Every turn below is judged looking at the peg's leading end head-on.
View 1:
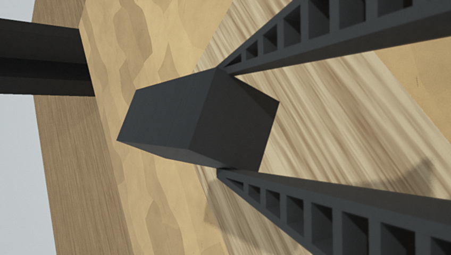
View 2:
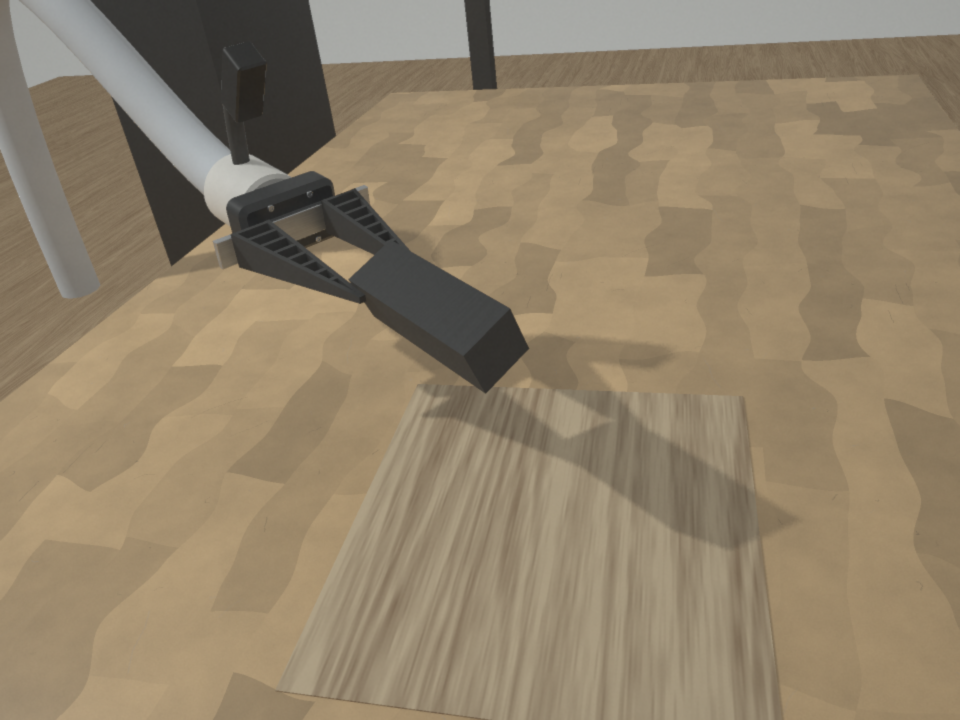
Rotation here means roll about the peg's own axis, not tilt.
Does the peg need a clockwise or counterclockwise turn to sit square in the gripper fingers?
clockwise
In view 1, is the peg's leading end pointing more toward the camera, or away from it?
away
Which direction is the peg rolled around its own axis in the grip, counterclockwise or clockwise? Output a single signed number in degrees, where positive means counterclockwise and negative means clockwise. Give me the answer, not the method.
23
